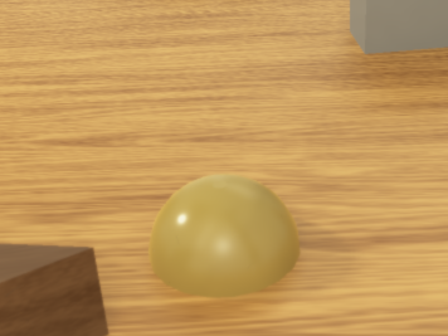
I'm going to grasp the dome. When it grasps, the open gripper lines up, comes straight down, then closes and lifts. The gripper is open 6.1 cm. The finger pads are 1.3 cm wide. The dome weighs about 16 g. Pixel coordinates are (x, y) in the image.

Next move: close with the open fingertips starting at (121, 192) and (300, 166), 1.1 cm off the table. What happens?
A finger catches its edge, and pushes it aside.
